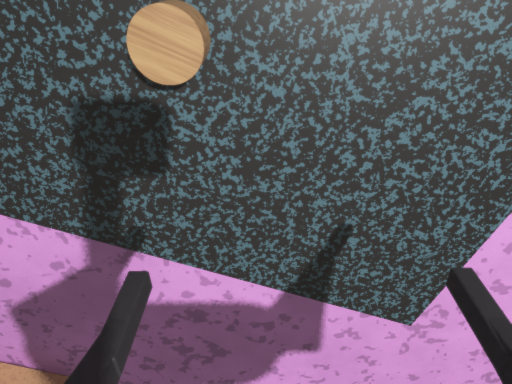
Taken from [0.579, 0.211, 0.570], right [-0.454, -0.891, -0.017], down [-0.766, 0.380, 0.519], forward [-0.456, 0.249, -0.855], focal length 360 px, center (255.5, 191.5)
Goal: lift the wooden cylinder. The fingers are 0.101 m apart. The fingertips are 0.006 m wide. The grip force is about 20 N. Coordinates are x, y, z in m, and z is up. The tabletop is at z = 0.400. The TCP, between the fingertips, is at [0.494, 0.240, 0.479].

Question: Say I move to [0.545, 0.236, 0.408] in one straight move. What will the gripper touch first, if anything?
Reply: Nothing
